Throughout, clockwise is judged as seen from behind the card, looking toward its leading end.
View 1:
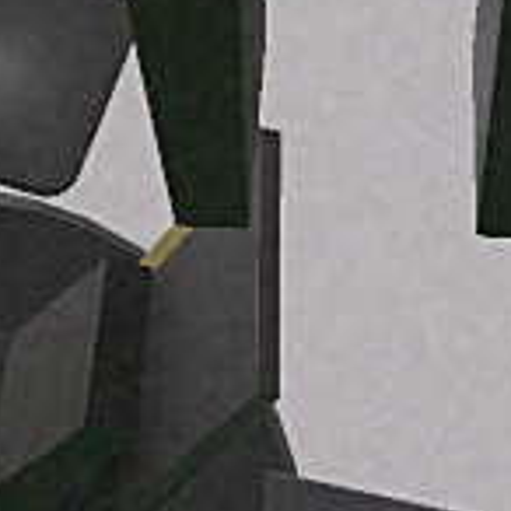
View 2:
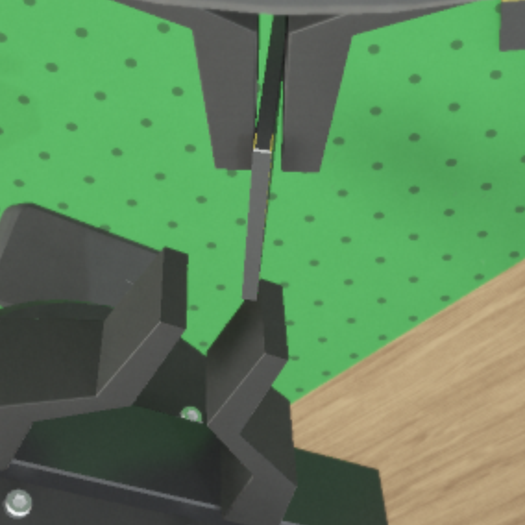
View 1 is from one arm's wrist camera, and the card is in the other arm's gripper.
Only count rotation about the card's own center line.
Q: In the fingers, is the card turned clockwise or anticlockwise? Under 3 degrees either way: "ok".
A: clockwise

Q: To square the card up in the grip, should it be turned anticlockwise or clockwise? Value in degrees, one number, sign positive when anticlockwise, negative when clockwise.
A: 4
